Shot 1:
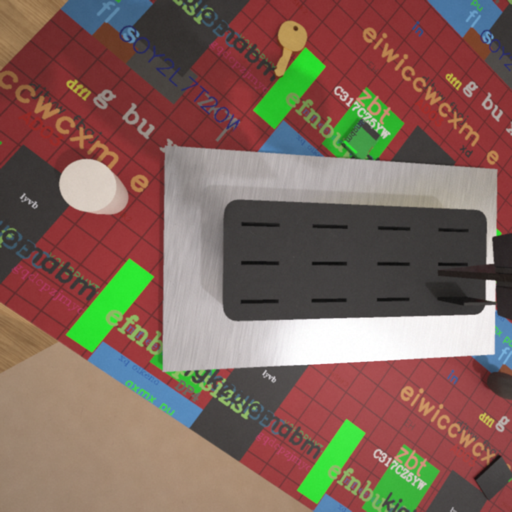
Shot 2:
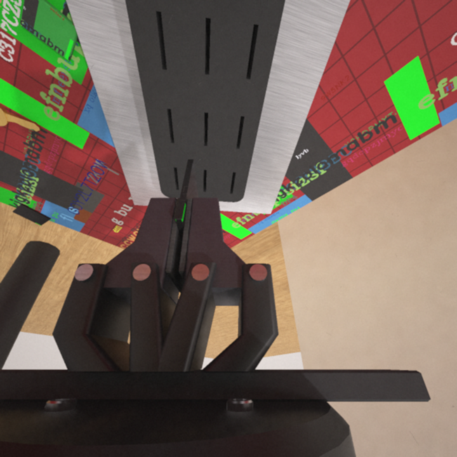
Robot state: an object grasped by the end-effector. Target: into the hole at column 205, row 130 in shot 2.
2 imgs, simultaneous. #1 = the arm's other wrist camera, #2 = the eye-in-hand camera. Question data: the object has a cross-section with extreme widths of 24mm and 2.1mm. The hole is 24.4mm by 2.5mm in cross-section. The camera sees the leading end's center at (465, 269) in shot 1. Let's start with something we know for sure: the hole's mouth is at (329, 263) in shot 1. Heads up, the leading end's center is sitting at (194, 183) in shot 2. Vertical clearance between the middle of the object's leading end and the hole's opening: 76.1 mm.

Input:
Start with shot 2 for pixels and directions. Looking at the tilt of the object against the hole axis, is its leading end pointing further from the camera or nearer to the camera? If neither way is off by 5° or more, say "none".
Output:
none
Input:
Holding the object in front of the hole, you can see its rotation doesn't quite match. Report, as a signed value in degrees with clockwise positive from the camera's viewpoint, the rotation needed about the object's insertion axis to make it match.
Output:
+6 degrees
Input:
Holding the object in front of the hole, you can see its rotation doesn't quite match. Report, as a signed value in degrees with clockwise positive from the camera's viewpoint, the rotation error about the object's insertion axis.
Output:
-6 degrees
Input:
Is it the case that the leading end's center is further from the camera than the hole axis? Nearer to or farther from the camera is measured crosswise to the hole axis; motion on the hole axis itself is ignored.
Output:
No
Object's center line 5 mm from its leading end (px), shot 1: (479, 270)
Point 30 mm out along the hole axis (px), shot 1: (354, 265)
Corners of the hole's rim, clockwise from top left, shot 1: (311, 261), (347, 261), (347, 265), (311, 265)
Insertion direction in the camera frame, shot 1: [-0.14, -0.01, 0.99]
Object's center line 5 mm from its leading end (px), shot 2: (193, 191)
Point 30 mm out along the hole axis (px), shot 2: (202, 155)
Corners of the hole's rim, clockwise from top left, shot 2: (204, 112), (208, 112), (207, 146), (203, 145)
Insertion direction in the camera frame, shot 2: [0.00, -0.79, 0.62]
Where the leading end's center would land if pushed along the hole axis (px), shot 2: (205, 104)
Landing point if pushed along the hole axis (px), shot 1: (354, 262)
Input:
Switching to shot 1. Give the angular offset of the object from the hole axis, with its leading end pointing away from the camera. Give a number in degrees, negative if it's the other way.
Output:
-2
